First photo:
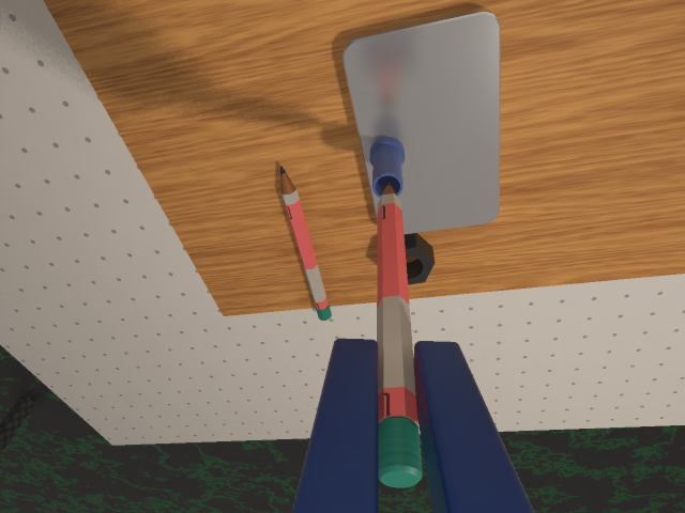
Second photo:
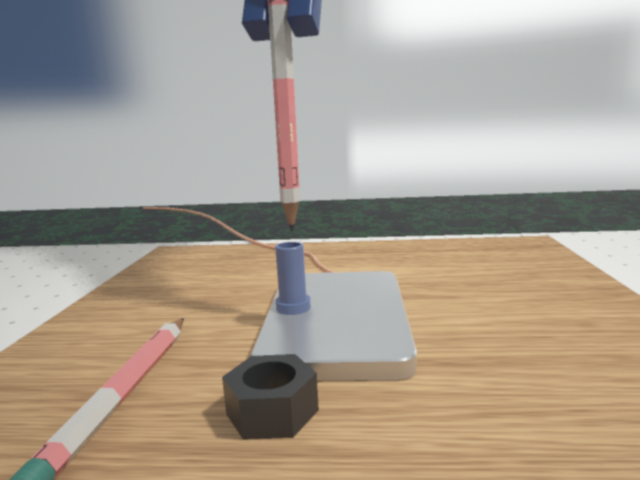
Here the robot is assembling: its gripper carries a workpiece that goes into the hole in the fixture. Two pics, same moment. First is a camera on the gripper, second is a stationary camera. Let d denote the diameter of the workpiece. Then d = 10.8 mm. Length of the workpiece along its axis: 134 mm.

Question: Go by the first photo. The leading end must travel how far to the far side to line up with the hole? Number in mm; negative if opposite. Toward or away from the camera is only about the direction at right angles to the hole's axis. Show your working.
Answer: The first photo: leading end at [388, 183], hole at [387, 186]
The second photo: leading end at [291, 231], hole at [289, 244]
Let g be the gap along the axis, d the offset away from the first photo's camera, and s the offset to the right in the first photo
s ≈ 0.5 mm
In the first photo it looks -1.4 mm out along the axis: 0.52 g + 0.86 d = -1.4
In the second photo it looks 7.2 mm out along the axis: 0.97 g - 0.25 d - 0.07 s = 7.2
Solving: g = 6.1 mm, d = -5.3 mm
Answer: 5.3
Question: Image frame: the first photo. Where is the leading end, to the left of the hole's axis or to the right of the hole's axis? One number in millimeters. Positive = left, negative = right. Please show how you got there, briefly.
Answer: Leading end at [388, 183], hole at [387, 186]
Gap along the axis ≈ 6.1 mm
Pushed straight in, it lands at [388, 177]
Its miss has a component of 1.0 px right
Scale that way ≈ 2.05 px/mm
Offset = 1.0 / 2.05 = 0.5 mm
Answer: -0.5
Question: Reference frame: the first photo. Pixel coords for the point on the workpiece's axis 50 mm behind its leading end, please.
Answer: [391, 250]
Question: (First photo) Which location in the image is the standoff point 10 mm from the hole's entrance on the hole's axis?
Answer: [387, 197]
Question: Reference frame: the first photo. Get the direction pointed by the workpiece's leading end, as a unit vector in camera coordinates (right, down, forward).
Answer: [0.05, -0.63, 0.77]
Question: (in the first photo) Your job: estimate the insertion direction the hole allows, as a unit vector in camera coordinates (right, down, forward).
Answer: [0.06, -0.64, 0.77]
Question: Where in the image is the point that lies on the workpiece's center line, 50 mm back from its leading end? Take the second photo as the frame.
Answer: [286, 137]
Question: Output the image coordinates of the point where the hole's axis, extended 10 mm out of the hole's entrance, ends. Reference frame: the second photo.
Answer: [288, 226]
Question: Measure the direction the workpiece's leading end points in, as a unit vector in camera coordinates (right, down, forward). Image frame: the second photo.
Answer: [0.04, 0.97, 0.25]
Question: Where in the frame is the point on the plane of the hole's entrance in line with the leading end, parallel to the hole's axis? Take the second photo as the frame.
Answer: [292, 242]
